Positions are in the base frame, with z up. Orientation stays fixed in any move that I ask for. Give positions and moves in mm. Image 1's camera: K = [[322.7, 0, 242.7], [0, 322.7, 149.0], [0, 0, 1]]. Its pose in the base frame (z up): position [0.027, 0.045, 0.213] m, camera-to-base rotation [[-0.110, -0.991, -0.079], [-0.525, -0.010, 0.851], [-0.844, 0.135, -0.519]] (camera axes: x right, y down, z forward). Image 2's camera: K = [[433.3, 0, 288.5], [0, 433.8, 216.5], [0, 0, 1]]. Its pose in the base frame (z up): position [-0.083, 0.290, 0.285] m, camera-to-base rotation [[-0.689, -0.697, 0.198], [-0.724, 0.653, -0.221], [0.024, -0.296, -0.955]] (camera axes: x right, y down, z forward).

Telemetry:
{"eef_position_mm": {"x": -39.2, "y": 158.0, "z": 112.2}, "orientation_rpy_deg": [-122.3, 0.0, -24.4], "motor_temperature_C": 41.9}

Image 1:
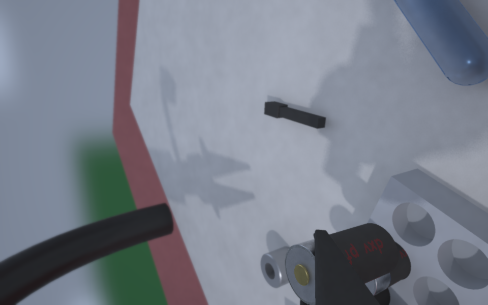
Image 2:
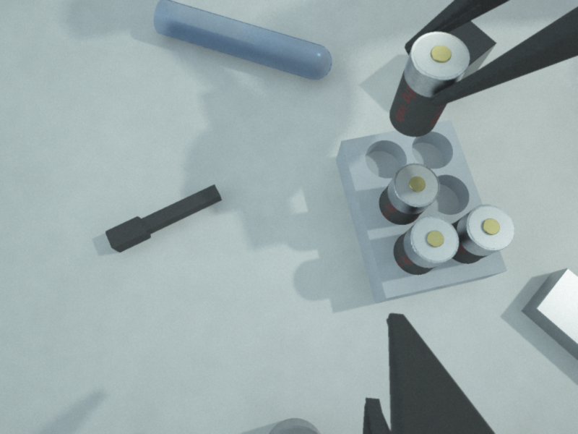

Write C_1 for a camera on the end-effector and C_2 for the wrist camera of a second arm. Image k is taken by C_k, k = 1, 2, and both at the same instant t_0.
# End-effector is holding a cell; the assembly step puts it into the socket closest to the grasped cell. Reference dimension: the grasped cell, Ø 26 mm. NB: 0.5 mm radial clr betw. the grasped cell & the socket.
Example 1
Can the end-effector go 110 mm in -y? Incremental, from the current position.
{"x": 0.0, "y": -110.0, "z": 0.0}
